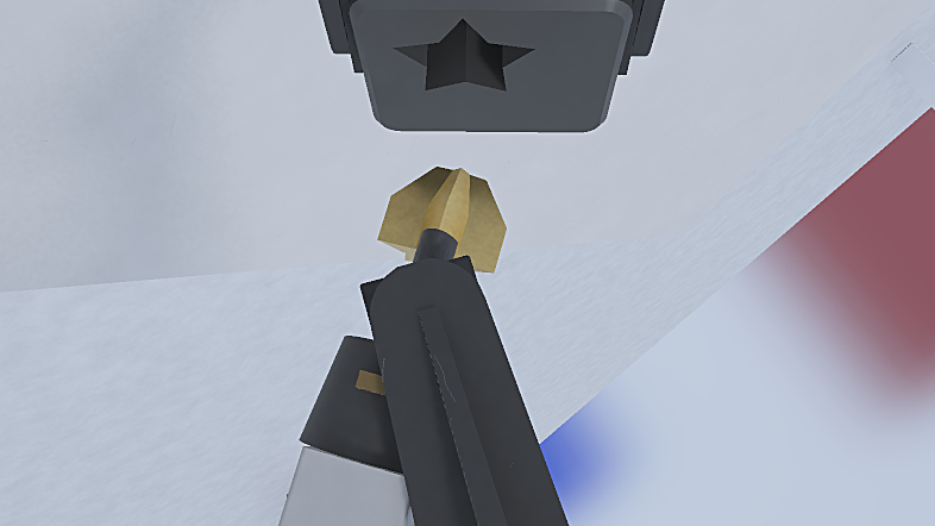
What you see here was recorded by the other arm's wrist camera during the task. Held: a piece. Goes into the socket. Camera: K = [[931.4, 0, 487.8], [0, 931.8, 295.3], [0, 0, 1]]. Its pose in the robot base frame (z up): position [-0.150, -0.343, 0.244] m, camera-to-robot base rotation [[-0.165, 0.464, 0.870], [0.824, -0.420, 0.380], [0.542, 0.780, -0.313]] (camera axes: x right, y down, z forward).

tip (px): [461, 175]
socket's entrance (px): [464, 60]
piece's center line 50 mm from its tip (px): [381, 444]
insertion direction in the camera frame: [0.01, -0.96, 0.30]
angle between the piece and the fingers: 33 deg
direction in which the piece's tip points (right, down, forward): [0.27, -0.95, 0.16]
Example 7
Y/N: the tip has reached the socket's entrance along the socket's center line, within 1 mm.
no
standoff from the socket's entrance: 14 mm
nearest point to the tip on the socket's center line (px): [463, 135]
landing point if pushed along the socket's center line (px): [462, 106]
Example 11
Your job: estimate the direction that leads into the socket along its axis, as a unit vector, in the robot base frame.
[-0.19, 0.52, -0.83]
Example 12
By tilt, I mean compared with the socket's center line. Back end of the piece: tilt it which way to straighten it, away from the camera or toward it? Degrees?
Toward the camera, 8°
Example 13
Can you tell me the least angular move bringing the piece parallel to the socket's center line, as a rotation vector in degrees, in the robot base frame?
[-14, -10, -3]
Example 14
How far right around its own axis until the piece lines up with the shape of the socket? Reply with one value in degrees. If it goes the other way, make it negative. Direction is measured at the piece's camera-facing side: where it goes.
-2
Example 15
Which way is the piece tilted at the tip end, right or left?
Right
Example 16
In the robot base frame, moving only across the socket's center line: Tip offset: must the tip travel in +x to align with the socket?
no
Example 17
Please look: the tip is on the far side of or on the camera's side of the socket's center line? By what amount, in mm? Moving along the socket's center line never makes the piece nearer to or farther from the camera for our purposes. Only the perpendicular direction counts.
far side, 16 mm
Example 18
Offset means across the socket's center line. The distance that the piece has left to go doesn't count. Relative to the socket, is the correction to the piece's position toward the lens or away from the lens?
Toward the lens
